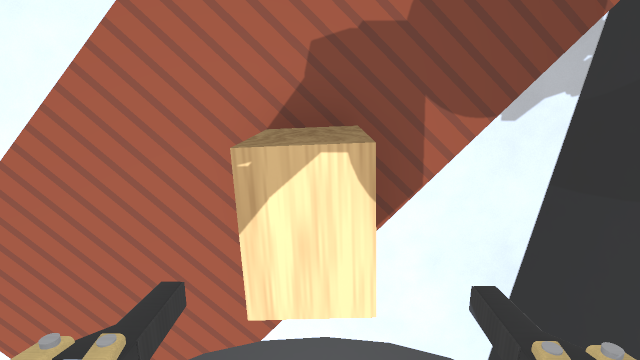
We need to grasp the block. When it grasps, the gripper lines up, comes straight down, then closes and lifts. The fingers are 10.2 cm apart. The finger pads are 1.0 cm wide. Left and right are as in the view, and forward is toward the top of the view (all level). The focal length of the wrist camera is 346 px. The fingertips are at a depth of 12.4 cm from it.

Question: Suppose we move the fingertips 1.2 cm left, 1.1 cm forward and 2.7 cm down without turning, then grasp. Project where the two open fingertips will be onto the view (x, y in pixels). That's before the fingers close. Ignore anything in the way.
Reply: (180, 235) and (417, 237)

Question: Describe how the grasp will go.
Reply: The fingers miss it, and close on air.

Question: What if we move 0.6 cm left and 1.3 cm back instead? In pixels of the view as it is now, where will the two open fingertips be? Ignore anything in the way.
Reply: (172, 324) and (449, 329)

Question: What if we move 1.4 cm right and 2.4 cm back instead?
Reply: (226, 350) and (500, 355)

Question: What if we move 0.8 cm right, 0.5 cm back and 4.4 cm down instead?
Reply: (238, 254) and (448, 257)

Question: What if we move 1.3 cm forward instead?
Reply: (182, 262) and (473, 265)
